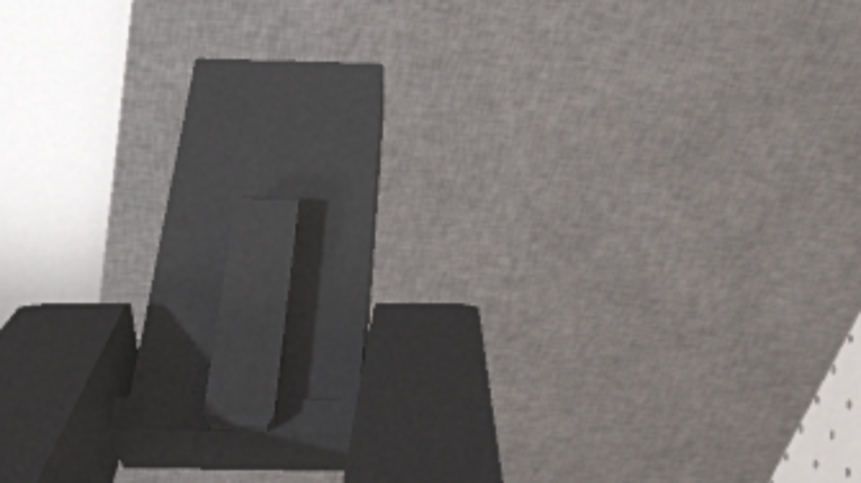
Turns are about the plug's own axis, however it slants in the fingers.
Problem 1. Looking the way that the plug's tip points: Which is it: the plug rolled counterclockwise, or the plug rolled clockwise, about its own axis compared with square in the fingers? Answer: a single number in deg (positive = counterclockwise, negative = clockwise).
-3
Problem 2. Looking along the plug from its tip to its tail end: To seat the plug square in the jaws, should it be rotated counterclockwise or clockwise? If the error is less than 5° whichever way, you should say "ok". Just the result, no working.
ok
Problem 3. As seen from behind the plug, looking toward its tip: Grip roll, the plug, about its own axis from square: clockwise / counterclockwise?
Clockwise
